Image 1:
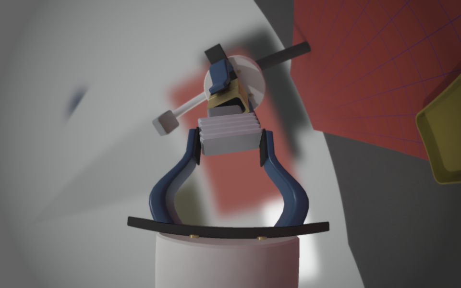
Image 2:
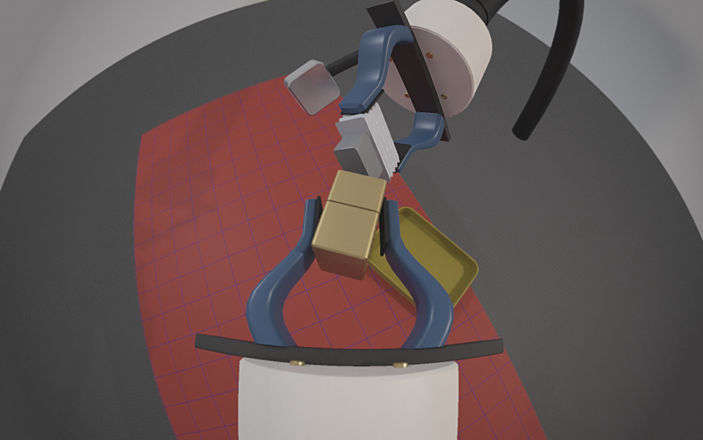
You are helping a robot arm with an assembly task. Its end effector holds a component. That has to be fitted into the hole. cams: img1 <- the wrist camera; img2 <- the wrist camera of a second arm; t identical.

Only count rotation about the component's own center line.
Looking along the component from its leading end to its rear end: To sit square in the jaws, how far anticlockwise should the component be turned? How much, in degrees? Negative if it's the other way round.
0
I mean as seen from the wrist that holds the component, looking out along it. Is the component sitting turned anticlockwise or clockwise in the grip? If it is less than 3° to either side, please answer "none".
none
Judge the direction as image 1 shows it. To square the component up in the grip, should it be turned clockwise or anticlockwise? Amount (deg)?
0°
